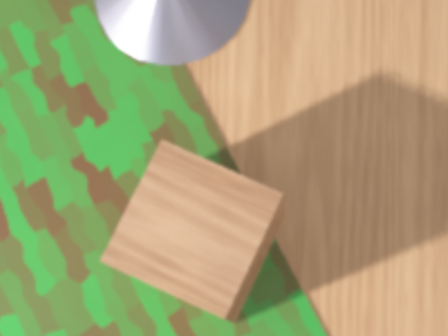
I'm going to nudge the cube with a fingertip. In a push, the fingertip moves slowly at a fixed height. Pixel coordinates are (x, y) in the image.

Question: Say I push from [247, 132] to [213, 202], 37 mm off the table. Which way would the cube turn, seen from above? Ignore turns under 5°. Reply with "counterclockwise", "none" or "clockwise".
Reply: none
